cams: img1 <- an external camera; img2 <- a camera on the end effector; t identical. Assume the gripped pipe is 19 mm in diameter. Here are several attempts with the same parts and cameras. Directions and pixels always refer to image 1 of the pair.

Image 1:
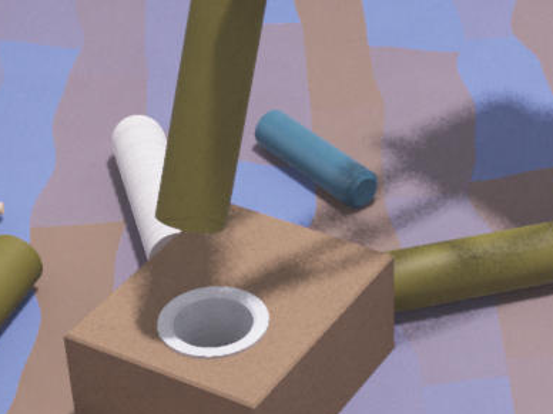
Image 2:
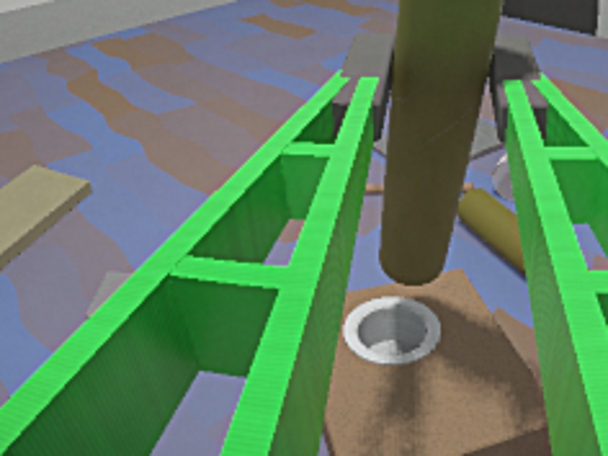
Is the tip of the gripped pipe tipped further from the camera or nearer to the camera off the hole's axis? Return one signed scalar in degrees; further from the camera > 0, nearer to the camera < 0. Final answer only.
-16
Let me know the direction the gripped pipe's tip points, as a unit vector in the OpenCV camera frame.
[-0.20, 0.94, 0.29]

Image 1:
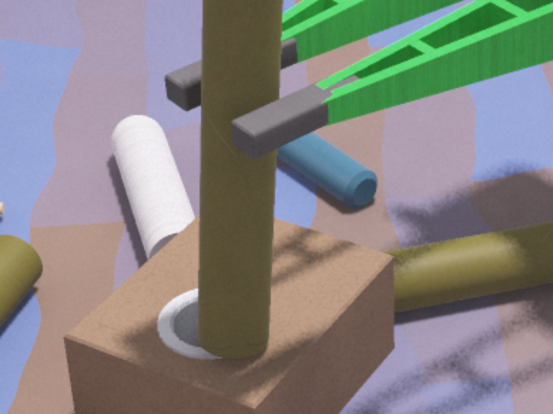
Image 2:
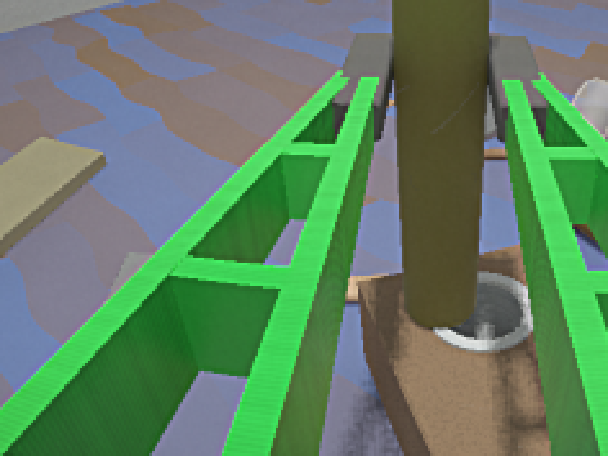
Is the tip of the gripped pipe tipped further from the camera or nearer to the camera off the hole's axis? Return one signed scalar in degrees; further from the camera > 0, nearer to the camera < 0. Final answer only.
-2
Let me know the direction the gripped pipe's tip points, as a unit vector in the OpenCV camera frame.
[-0.09, 0.84, 0.53]

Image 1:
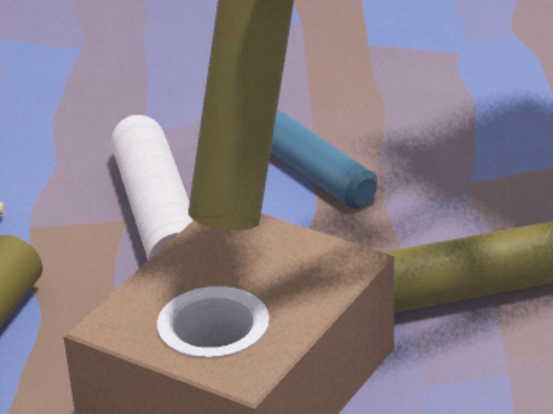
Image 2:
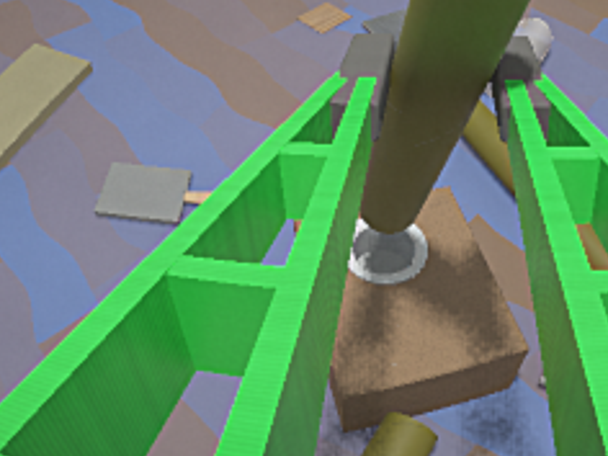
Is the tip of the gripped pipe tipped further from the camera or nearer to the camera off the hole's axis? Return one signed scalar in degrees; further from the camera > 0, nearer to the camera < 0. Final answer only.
-16
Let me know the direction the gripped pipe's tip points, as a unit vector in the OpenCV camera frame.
[-0.18, 0.94, 0.30]

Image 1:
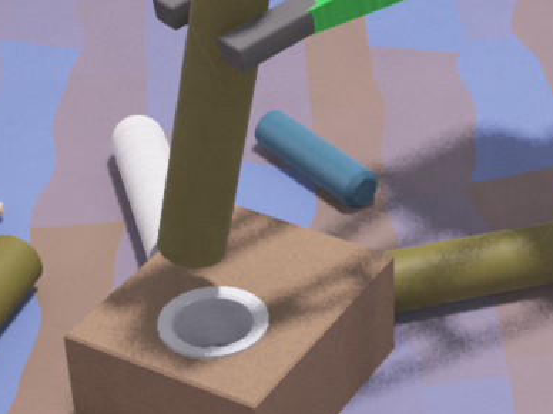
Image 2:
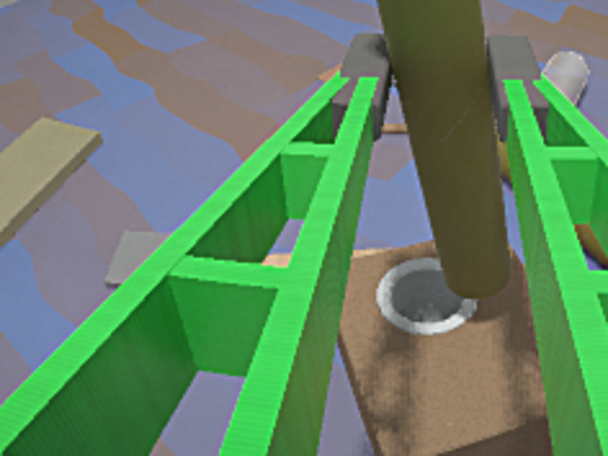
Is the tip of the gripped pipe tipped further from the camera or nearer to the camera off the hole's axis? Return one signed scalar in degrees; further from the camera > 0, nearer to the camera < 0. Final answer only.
3
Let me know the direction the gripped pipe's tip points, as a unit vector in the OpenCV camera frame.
[-0.21, 0.79, 0.57]

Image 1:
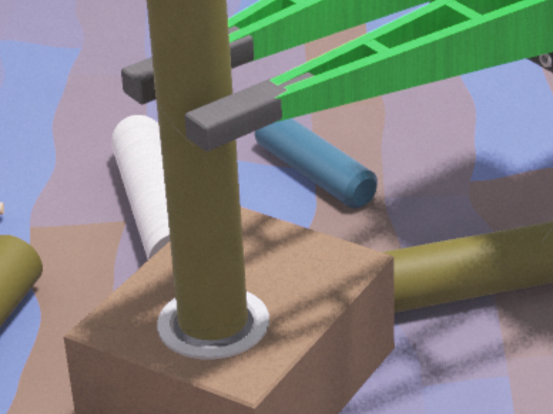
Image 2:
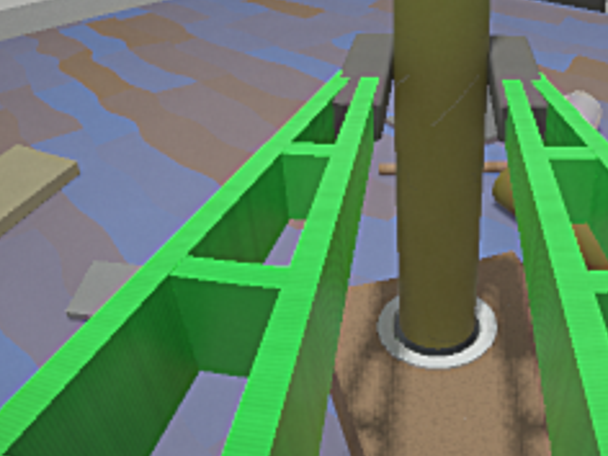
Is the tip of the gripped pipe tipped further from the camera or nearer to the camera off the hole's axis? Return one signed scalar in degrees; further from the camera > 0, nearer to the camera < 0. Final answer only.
0
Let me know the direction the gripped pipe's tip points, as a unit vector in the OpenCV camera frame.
[-0.01, 0.82, 0.57]

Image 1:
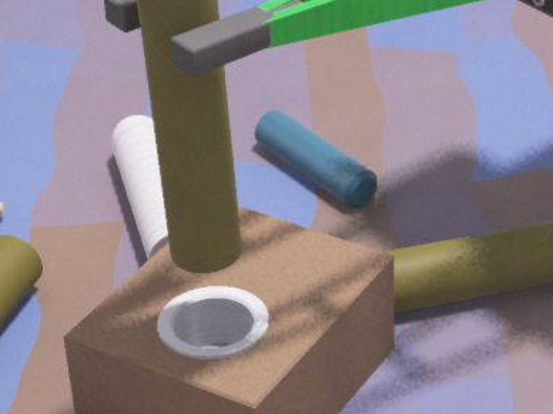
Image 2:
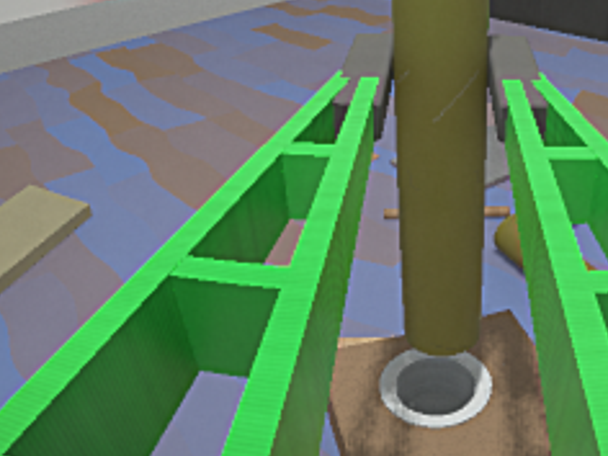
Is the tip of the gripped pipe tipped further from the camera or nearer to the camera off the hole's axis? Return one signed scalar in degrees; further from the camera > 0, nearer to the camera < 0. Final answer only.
2
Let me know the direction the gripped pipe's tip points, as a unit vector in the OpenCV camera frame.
[0.01, 0.80, 0.60]
